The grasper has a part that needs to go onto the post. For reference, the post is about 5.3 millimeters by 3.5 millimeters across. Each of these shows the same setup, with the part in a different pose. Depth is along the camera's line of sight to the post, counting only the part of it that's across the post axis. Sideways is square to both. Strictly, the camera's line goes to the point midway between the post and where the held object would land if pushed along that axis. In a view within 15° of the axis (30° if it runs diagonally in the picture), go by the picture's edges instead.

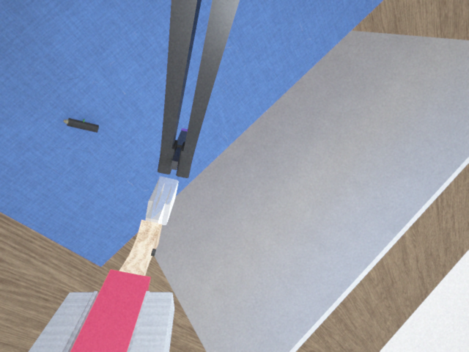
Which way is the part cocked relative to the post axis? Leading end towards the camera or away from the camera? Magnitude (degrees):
Towards, 8°
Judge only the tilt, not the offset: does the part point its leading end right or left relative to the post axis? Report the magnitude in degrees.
Right, 1°
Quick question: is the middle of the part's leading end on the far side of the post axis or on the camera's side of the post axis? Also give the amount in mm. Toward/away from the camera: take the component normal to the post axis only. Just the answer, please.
Far side, 3 mm
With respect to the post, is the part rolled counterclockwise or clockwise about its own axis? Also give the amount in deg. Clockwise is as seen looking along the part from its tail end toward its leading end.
Clockwise, 1°
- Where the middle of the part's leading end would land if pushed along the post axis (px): [173, 170]

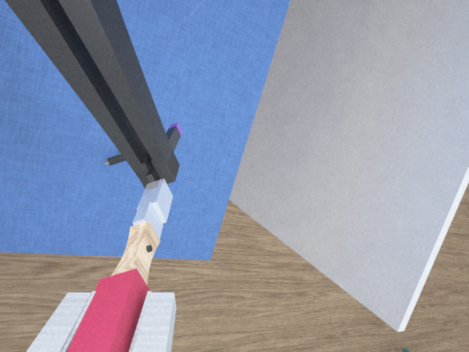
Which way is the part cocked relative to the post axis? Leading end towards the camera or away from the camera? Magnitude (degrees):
Away, 3°
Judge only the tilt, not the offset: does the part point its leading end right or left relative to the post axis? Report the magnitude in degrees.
Left, 2°
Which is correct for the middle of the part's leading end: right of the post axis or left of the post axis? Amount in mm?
Right, 7 mm
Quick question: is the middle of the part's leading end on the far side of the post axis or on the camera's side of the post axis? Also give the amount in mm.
Camera's side, 5 mm
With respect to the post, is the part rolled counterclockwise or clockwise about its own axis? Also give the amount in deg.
Clockwise, 1°
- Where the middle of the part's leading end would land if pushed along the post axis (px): [165, 177]

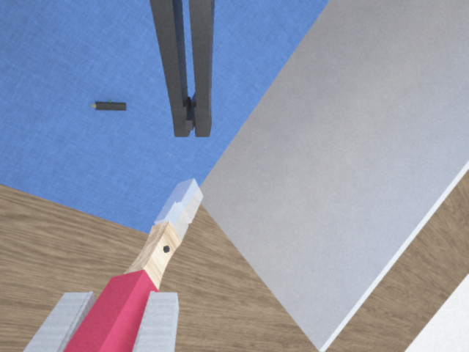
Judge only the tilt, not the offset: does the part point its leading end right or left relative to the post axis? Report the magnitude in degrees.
Right, 8°
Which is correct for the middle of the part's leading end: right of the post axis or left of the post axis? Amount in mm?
Right, 11 mm
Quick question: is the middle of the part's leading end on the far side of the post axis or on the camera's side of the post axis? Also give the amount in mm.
Far side, 27 mm
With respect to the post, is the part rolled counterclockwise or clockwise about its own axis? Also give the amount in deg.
Counterclockwise, 23°
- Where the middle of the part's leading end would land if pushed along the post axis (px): [194, 175]

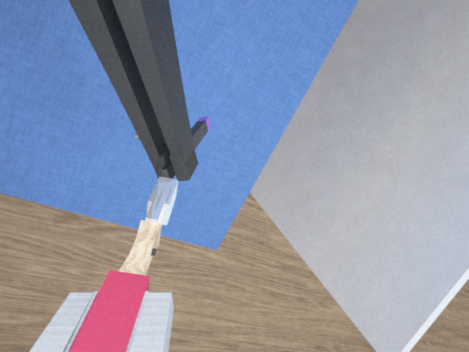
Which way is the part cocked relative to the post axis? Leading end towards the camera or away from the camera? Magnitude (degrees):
Away, 7°
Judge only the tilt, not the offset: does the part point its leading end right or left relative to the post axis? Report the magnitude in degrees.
Left, 7°
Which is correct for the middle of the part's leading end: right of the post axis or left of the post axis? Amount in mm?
Right, 5 mm
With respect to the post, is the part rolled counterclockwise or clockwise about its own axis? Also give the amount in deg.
Clockwise, 22°
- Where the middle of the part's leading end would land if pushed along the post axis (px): [176, 175]

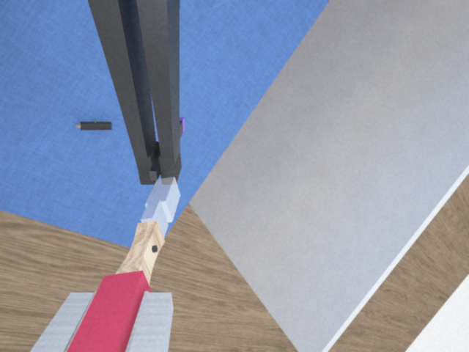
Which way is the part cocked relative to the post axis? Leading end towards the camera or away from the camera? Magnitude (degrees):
0°
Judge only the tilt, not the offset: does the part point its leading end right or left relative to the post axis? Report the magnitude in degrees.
0°
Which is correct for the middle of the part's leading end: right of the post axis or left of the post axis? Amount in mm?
Right, 9 mm
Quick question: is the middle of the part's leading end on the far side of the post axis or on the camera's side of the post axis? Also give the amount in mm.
Far side, 2 mm
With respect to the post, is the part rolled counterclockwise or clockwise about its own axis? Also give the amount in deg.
Counterclockwise, 10°
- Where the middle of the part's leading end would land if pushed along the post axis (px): [168, 187]
